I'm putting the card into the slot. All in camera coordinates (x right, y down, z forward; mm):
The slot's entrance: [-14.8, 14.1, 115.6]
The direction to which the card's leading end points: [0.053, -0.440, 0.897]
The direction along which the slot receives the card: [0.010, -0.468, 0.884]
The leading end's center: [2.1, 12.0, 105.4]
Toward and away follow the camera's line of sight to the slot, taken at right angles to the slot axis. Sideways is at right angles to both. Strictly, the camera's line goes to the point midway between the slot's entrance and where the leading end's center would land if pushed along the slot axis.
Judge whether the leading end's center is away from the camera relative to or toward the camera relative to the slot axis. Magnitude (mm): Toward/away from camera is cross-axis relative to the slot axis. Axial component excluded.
8.5 mm toward
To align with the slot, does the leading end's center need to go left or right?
Left
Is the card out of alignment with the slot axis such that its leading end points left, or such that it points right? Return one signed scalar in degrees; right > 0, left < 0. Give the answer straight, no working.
3
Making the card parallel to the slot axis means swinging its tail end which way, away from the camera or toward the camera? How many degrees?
1° away
